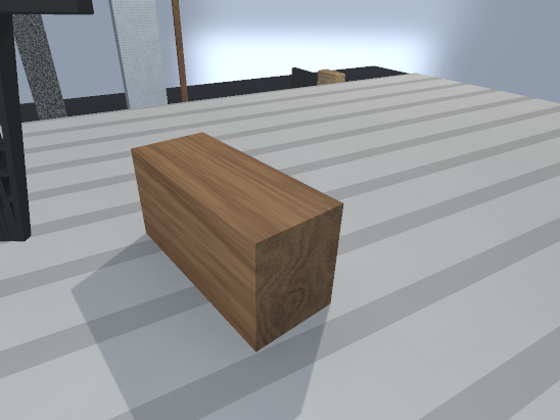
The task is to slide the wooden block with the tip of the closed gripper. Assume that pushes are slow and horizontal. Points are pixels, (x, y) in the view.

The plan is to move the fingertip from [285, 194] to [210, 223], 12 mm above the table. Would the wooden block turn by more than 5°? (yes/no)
yes
